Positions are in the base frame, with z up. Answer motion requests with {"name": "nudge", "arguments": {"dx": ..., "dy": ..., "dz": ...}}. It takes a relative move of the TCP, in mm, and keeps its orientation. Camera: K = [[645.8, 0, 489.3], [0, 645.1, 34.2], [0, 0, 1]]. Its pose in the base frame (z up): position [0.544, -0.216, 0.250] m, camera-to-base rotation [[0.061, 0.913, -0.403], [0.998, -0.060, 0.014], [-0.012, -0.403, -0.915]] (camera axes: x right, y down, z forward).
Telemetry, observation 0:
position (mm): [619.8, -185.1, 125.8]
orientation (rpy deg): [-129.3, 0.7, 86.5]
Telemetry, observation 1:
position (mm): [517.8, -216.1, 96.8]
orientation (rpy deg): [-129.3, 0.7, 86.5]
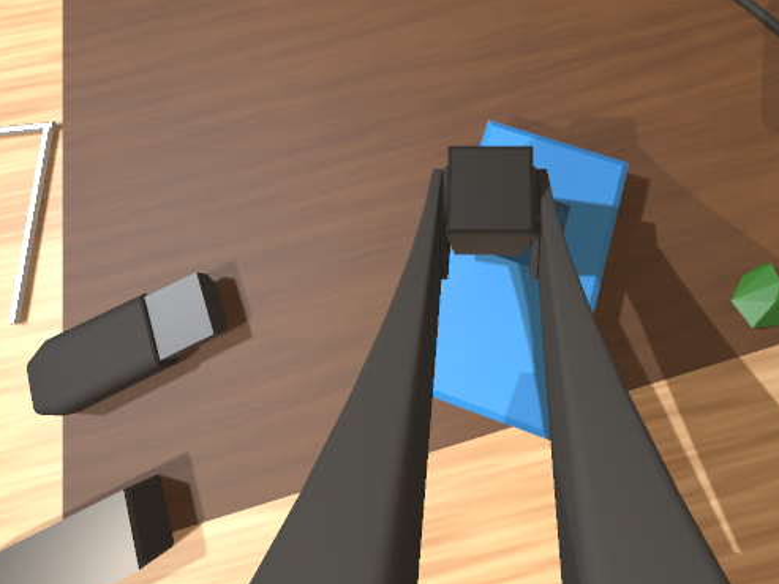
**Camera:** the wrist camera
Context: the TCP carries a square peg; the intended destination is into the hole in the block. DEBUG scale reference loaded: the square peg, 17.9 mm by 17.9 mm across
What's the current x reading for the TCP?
517.8
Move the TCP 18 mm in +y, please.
{"name": "nudge", "arguments": {"dx": 0.0, "dy": 18.0, "dz": 0.0}}
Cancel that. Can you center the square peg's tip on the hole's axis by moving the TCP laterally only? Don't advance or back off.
{"name": "nudge", "arguments": {"dx": 1.7, "dy": 11.2, "dz": 0.0}}
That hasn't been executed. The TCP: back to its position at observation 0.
{"name": "nudge", "arguments": {"dx": 102.0, "dy": 31.0, "dz": 29.0}}
